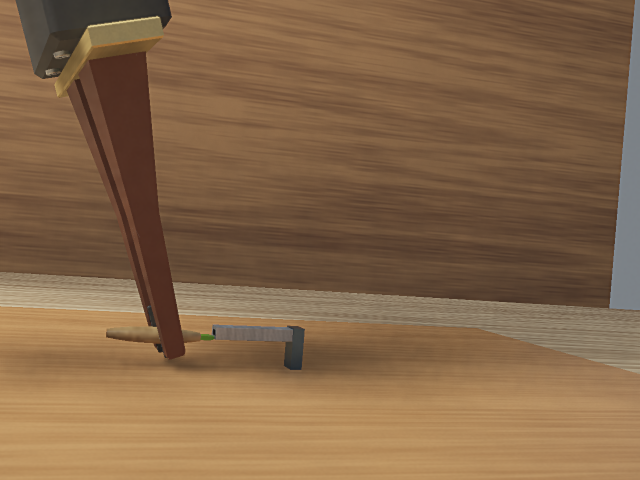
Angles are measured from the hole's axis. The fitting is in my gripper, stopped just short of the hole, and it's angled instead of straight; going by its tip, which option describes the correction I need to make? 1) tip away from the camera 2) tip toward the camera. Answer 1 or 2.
1

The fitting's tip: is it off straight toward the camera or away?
Toward, by 4°.

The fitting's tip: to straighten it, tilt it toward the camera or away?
Away, by 4°.

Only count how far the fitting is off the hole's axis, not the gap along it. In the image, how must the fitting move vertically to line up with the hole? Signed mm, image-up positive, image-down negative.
+2.0 mm

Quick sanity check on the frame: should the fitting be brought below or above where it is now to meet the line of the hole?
Above

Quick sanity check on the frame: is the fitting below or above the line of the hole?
Below
